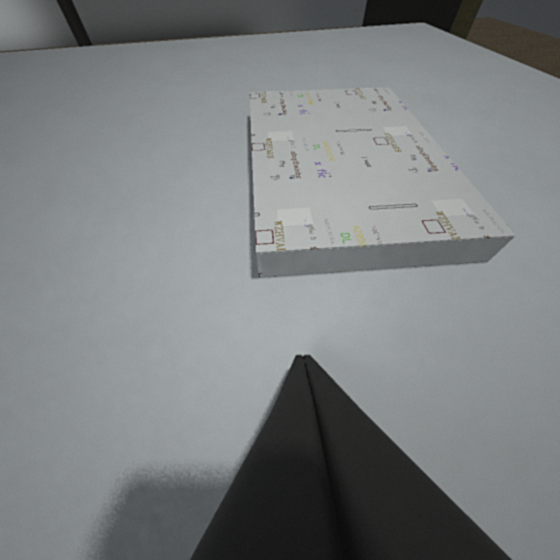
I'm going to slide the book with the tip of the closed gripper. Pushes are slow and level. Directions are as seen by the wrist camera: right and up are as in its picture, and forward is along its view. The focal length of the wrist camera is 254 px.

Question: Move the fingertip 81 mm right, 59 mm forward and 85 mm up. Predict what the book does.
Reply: It slides, and turns counterclockwise by about 20° (seen from above).
